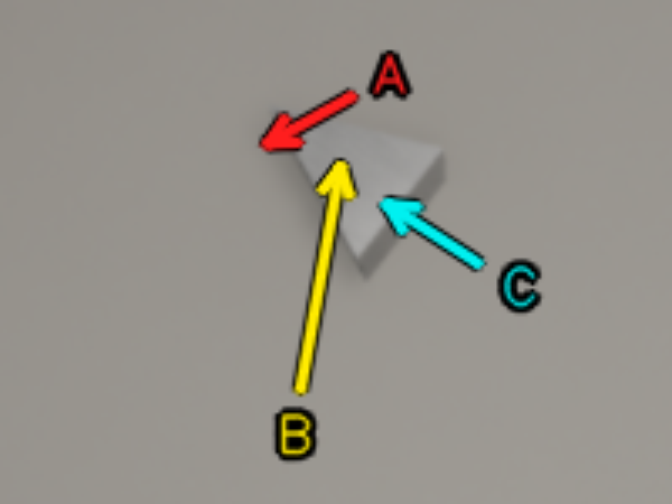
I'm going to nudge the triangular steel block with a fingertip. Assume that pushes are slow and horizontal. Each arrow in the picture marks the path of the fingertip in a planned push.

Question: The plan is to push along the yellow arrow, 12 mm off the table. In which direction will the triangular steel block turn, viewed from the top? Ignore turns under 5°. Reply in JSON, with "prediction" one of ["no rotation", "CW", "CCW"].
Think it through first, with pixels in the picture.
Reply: The push goes from [300, 389] to [340, 166].
In the picture, it goes mostly up.
The center of mass is at [360, 185]. Projected to the push's height, it's at [362, 190].
The push's line passes left of the center of mass.
Pushing up, left of the center of mass, turns it clockwise.
Answer: {"prediction": "CW"}
